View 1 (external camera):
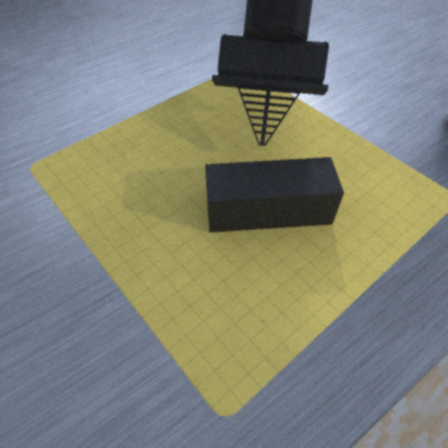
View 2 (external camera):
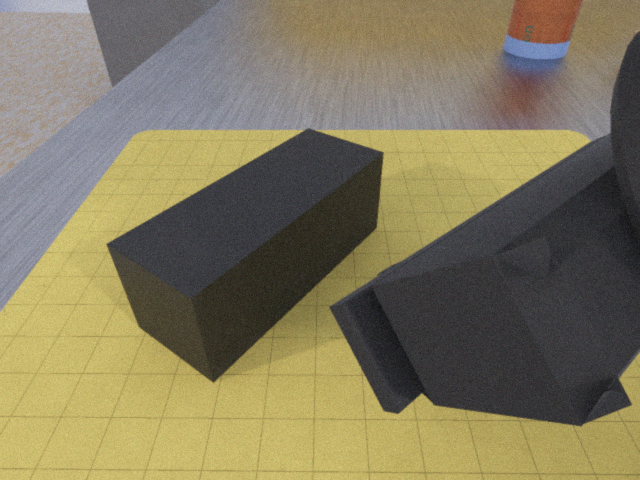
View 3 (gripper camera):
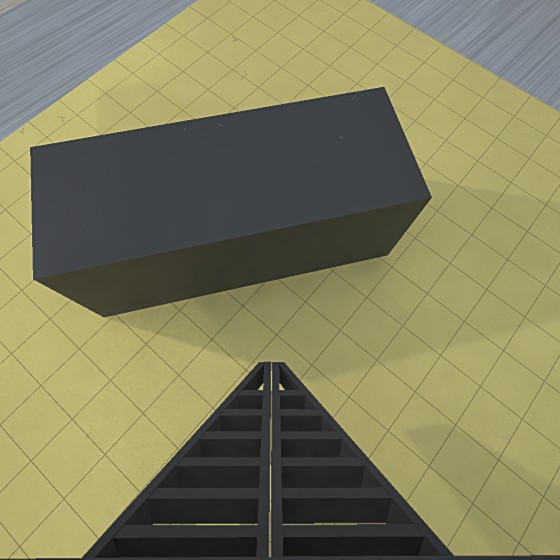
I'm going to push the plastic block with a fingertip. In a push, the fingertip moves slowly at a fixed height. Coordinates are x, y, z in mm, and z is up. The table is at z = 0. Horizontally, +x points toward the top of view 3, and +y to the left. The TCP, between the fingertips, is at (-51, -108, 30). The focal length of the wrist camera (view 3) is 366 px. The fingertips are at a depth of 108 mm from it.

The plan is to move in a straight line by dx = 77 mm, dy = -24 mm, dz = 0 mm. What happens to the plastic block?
It slides, and turns counterclockwise by about 30° (seen from above).

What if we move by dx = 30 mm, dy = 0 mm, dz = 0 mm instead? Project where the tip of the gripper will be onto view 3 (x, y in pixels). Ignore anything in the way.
(272, 274)

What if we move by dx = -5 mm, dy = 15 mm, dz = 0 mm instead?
(219, 388)

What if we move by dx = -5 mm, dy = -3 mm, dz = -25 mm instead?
(281, 392)
